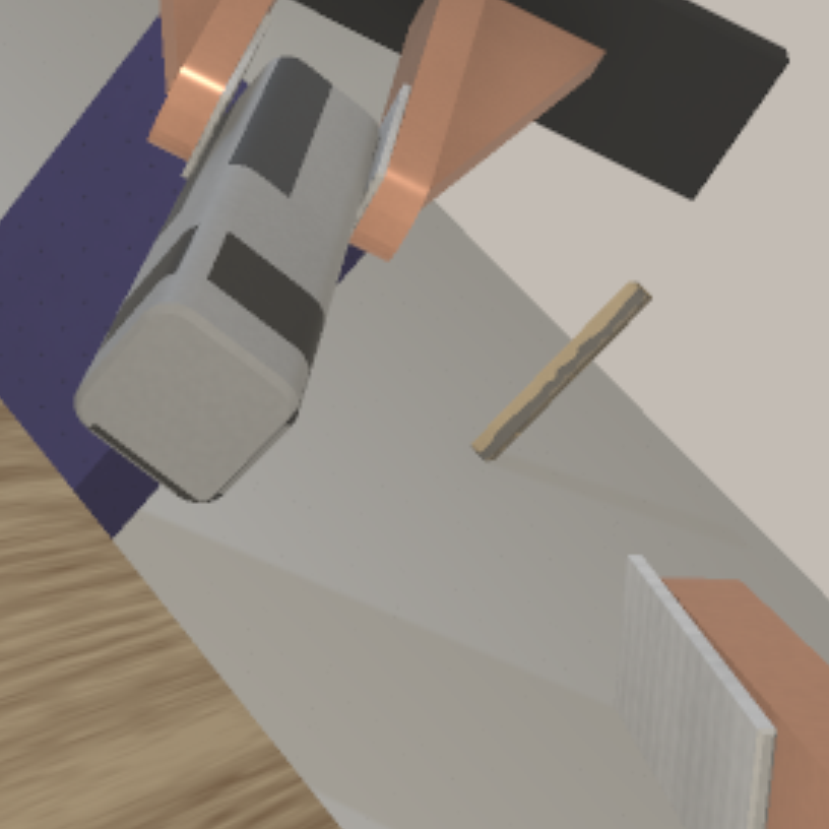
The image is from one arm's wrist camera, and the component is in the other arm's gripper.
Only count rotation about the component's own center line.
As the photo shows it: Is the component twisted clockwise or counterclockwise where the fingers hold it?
clockwise
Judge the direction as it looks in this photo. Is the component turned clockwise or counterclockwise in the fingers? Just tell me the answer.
clockwise
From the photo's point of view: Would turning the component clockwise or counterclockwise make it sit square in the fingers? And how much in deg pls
counterclockwise, 12.3 deg
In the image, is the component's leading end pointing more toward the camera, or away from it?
toward
